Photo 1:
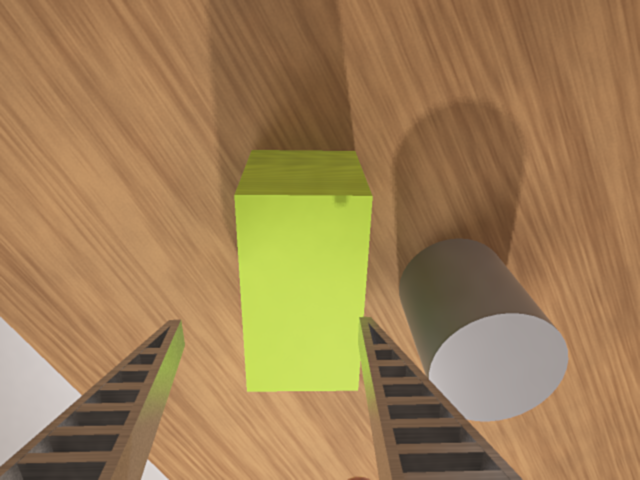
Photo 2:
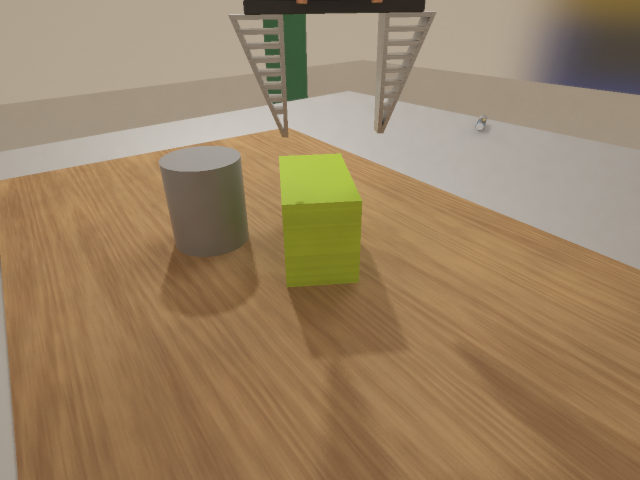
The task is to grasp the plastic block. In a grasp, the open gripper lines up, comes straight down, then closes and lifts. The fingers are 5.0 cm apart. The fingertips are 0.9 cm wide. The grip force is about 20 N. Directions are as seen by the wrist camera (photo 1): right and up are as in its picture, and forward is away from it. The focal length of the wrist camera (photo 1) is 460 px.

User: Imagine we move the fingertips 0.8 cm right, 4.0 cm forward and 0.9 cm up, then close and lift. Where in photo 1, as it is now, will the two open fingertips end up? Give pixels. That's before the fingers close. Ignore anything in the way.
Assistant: [236, 286] and [370, 284]

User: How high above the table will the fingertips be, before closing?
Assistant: 4.3 cm

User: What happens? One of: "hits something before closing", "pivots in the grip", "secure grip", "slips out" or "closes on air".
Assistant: secure grip
